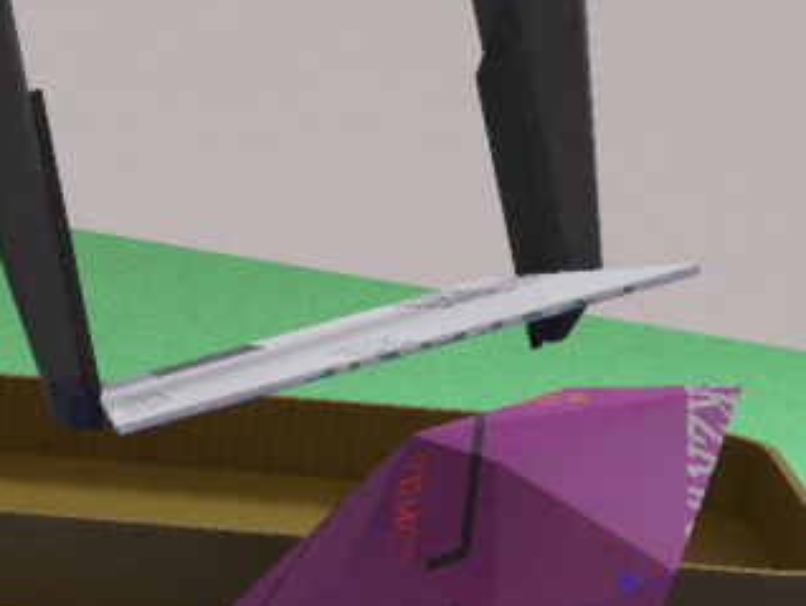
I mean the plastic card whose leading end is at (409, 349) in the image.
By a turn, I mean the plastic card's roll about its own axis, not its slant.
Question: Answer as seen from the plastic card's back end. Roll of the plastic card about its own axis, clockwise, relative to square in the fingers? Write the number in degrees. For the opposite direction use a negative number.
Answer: +4.9
